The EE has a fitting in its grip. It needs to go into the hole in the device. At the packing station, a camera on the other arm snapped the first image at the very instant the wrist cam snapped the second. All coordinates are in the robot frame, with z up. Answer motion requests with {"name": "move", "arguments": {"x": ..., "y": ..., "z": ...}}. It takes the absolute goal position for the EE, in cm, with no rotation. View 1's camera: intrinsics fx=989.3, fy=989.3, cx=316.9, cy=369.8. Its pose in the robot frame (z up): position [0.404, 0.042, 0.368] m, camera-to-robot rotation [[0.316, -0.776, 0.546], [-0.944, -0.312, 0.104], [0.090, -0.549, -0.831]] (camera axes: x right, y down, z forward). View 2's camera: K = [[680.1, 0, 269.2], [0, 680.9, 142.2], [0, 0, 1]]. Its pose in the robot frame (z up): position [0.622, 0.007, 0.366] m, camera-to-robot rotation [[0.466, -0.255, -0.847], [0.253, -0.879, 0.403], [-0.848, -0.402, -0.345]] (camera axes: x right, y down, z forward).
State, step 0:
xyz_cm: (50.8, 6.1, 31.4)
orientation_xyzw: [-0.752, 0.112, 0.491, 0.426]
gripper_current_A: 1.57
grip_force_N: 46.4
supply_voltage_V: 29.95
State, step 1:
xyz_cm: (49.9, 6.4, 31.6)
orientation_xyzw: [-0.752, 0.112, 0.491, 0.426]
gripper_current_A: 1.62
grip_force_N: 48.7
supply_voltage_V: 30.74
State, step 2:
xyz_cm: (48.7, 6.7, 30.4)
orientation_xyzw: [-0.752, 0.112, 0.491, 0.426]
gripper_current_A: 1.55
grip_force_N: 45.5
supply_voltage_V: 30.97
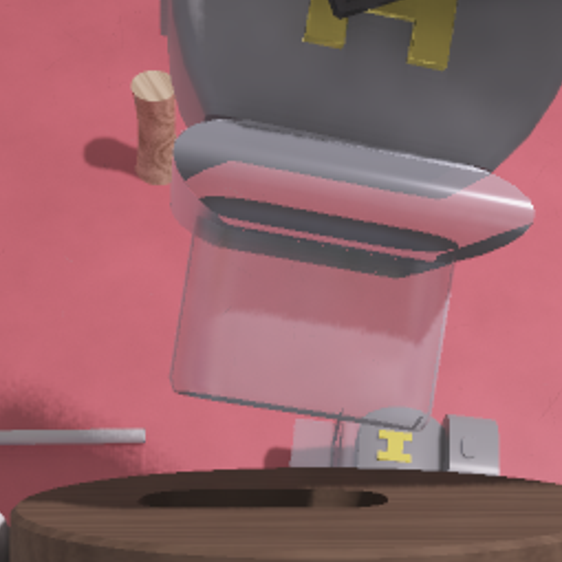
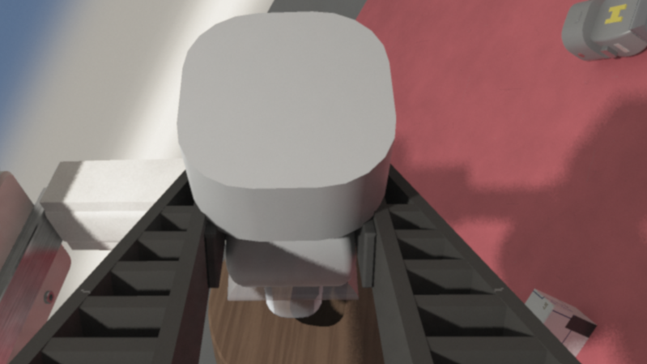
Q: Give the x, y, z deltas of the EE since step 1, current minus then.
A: (-1.2, 0.3, -1.2)

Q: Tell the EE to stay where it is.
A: {"name": "move", "arguments": {"x": 48.7, "y": 6.7, "z": 30.4}}
